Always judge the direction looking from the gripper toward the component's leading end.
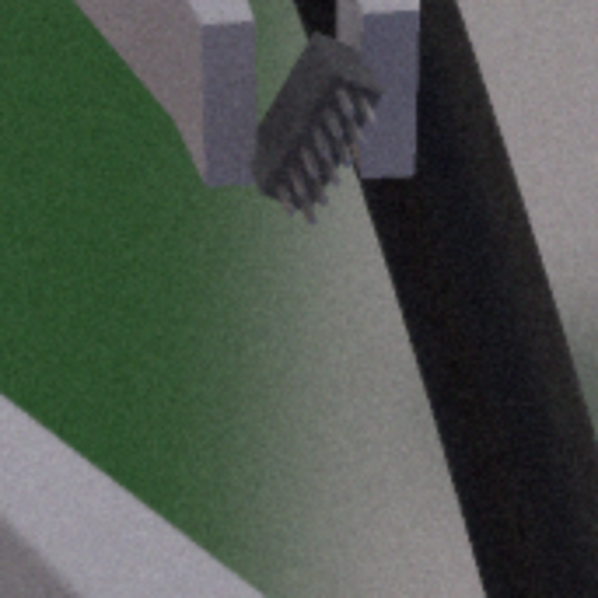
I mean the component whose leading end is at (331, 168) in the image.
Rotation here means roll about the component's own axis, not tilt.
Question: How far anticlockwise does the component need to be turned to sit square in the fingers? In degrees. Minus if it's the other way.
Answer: -29.0
